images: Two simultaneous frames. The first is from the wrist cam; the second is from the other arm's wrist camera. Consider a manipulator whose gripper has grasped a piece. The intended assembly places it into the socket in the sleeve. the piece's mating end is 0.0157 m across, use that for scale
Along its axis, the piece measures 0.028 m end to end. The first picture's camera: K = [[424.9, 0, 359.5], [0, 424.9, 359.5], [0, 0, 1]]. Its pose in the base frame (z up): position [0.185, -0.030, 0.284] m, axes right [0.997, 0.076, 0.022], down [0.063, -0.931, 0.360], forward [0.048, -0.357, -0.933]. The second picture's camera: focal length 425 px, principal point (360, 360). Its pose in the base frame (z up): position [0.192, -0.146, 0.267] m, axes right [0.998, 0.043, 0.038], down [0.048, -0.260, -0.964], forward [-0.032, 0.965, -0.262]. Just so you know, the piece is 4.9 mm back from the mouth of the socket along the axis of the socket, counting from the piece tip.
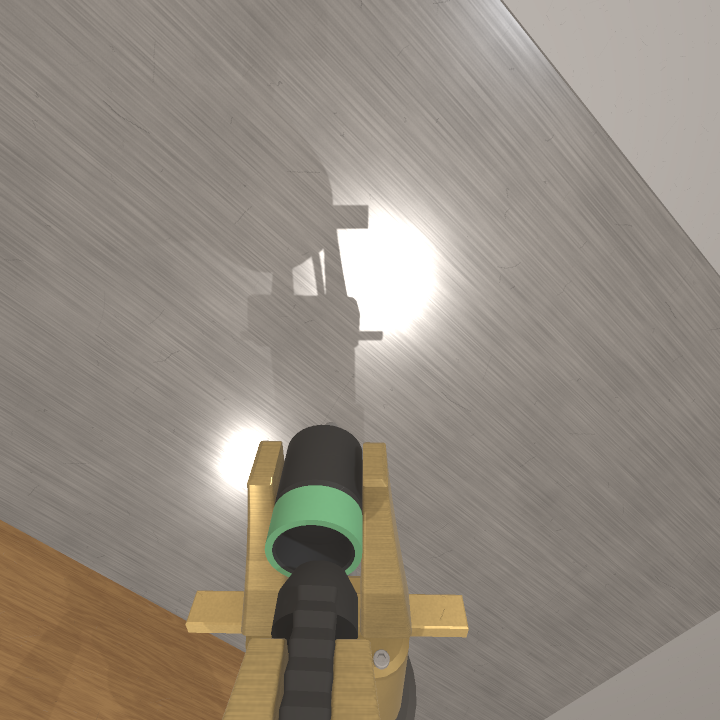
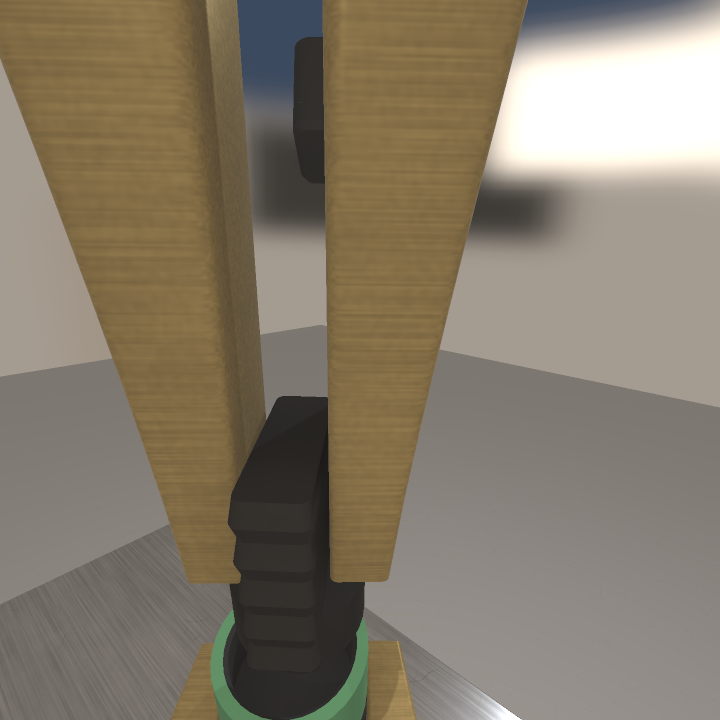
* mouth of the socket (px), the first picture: (313, 553)
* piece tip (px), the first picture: (320, 578)
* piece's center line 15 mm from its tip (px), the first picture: (312, 658)
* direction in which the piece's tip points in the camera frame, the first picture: [0.01, -0.48, 0.88]
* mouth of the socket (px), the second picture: (291, 643)
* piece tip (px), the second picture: (302, 627)
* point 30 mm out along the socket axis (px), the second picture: (276, 460)
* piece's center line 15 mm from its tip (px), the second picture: (296, 538)
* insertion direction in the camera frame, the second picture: [-0.01, 0.92, 0.40]
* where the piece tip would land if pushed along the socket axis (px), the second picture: (303, 652)
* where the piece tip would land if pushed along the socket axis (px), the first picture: (322, 556)

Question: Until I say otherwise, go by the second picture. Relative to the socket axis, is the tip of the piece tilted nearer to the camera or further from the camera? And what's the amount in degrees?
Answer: 0.9° nearer

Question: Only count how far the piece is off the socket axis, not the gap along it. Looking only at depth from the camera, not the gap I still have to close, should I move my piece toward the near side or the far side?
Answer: Toward the far side.

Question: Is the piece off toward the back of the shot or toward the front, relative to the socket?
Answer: Toward the front
